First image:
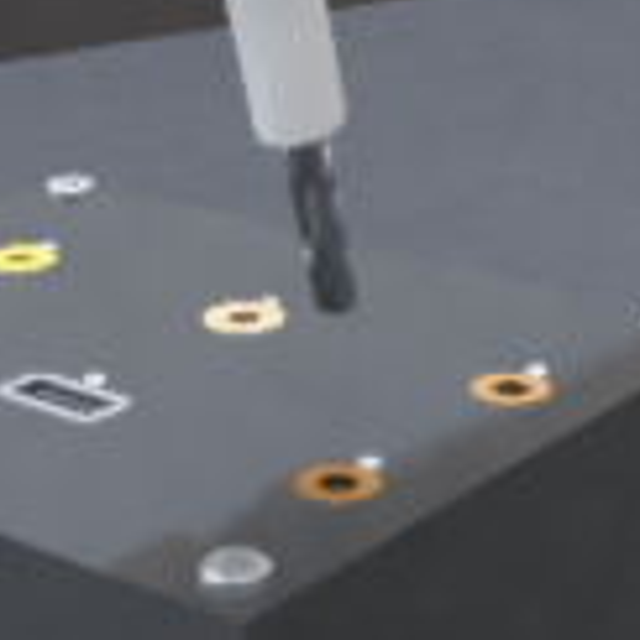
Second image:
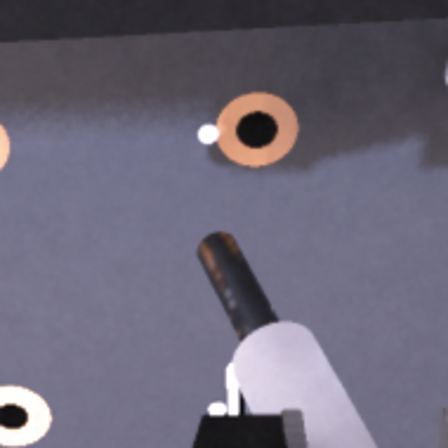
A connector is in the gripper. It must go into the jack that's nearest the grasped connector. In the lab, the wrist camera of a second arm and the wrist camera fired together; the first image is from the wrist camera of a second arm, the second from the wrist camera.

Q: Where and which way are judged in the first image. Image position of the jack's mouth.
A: (338, 483)
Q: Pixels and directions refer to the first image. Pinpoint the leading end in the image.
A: (337, 307)
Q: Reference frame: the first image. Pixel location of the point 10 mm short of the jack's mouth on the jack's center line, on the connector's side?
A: (337, 382)
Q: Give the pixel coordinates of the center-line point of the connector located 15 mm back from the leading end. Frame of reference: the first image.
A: (307, 155)
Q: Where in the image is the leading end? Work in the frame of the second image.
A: (214, 245)
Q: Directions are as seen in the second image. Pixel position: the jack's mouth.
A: (256, 129)
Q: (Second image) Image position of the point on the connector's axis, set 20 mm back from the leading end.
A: (281, 371)
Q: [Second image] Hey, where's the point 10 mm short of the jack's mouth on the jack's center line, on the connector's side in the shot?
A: (262, 182)
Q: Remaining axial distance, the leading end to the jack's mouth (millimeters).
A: 14.9 mm
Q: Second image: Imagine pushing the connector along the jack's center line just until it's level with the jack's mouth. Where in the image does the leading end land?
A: (210, 164)
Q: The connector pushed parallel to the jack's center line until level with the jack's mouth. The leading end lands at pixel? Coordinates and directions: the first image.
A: (338, 456)
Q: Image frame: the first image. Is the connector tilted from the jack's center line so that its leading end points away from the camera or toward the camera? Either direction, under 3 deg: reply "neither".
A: Away
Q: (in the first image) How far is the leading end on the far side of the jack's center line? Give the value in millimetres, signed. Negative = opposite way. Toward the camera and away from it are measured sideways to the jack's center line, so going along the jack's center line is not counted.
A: 6.2
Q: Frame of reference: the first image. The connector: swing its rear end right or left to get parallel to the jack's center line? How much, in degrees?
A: 10 deg right
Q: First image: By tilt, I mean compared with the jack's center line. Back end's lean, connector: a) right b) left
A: b
